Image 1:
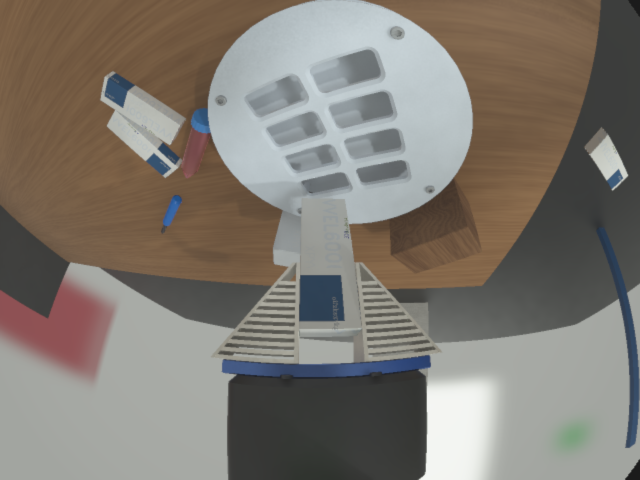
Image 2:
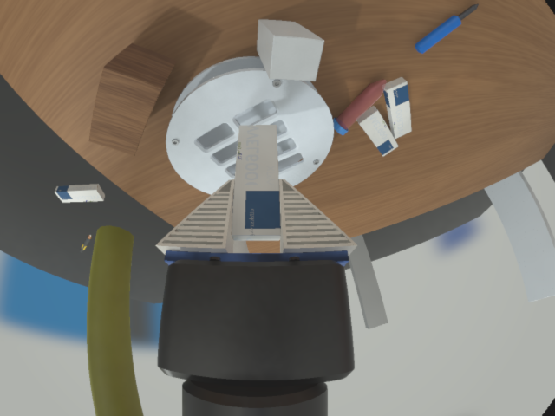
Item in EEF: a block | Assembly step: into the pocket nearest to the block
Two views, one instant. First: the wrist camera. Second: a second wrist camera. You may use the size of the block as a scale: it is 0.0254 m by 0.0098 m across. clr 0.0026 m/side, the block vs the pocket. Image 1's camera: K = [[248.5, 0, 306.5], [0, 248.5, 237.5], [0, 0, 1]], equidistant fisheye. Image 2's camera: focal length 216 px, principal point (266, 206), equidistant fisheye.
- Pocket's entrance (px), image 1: (324, 186)
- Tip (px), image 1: (322, 204)
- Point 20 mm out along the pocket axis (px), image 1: (321, 210)
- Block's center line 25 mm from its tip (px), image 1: (324, 236)
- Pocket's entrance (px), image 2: (256, 116)
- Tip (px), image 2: (258, 129)
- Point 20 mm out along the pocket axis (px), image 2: (259, 132)
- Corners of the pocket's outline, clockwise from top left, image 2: (233, 118), (269, 99), (278, 114), (243, 131)
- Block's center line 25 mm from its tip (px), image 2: (257, 157)
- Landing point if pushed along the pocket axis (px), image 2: (255, 117)
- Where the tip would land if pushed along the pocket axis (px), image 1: (325, 185)
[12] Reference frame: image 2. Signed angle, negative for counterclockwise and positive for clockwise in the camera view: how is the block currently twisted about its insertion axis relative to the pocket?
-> 25.9°
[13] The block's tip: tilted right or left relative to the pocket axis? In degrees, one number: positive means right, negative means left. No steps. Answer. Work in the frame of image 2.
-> 9.2
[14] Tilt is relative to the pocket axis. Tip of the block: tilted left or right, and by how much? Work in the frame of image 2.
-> Right by 9.2°
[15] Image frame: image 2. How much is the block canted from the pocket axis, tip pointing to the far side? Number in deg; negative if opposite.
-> -6.2
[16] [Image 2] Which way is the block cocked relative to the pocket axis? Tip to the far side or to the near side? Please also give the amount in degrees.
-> 6.2 degrees to the near side
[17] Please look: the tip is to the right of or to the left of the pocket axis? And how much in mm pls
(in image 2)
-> 0.7 mm left
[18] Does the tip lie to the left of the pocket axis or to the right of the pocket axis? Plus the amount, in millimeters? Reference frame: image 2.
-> 0.7 mm left
